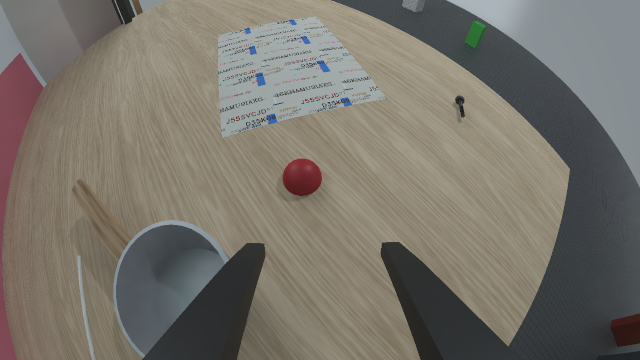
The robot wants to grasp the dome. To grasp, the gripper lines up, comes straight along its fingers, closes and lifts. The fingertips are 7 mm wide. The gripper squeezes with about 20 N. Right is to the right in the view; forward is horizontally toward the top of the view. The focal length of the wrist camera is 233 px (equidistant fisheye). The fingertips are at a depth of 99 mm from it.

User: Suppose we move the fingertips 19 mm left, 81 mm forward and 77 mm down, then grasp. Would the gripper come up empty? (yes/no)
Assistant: yes
